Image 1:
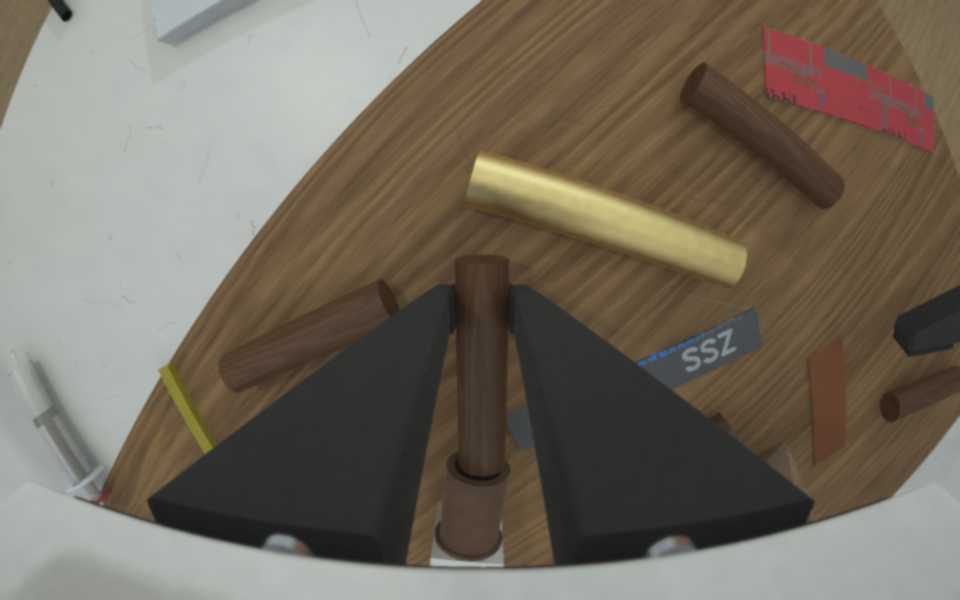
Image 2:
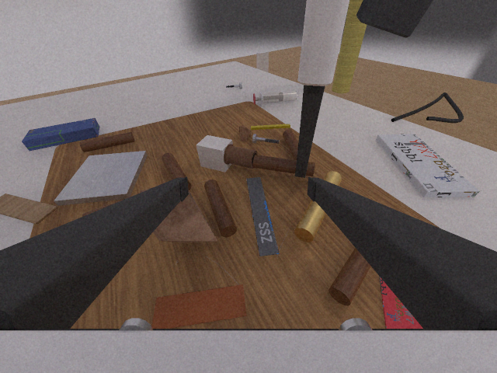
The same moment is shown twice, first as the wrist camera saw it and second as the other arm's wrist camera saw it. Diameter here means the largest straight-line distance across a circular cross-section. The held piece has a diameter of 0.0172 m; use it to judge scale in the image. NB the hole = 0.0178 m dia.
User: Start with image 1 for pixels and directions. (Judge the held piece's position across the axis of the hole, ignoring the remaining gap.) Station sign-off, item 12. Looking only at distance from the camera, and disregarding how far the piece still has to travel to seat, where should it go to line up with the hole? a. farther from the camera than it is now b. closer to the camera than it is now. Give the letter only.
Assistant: b

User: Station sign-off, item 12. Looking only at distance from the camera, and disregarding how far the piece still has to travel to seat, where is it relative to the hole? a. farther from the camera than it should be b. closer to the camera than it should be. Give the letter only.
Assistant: a
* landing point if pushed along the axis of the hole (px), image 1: (481, 464)
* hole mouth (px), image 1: (478, 466)
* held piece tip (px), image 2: (254, 161)
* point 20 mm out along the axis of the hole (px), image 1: (484, 421)

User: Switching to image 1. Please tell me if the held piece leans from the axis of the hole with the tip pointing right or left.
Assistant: right
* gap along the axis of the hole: 1.1 mm
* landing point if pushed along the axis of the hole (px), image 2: (253, 161)
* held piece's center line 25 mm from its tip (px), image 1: (482, 404)
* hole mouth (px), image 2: (254, 159)
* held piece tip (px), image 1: (482, 462)
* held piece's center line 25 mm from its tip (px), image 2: (273, 163)
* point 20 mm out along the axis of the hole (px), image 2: (268, 162)

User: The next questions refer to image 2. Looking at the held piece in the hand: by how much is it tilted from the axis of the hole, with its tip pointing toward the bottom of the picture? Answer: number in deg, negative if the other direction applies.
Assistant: +4

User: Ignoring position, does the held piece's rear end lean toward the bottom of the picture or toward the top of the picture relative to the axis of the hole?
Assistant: up

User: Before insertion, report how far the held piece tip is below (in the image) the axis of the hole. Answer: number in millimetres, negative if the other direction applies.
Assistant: +1.7
